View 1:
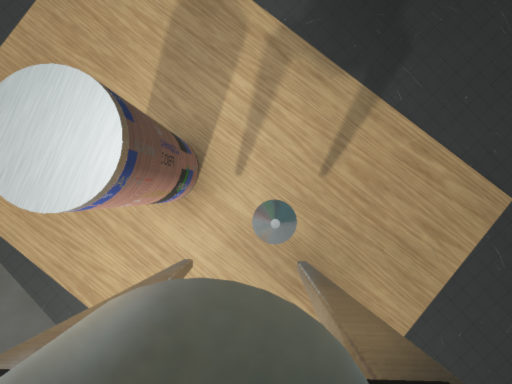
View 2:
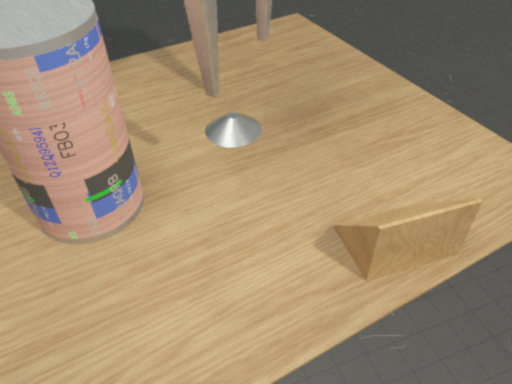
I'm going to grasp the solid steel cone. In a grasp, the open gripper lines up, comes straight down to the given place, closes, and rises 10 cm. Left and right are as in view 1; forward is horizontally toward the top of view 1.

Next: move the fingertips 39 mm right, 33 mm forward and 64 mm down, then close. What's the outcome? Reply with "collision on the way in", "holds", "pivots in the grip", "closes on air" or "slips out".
slips out

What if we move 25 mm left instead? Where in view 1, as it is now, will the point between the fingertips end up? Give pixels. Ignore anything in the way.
[207, 263]

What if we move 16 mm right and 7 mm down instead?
[267, 260]
